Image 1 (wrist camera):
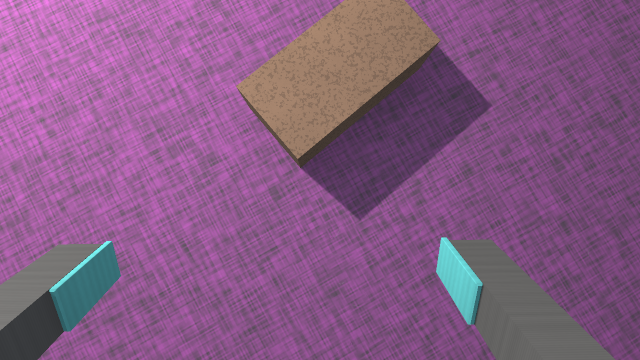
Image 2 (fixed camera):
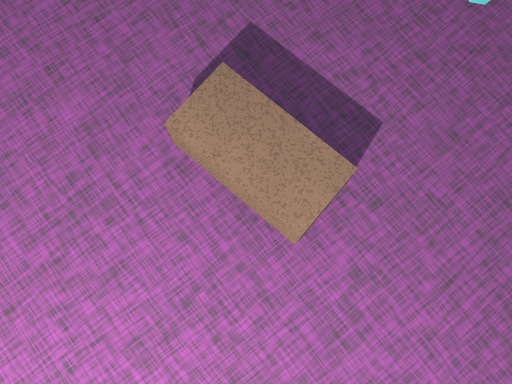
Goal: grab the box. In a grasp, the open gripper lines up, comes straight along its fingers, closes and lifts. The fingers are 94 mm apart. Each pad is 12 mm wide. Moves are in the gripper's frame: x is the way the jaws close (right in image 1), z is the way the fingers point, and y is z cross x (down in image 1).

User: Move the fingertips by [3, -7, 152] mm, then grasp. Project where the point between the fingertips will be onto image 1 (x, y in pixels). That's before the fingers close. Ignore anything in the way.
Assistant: [303, 131]

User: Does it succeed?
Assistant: No
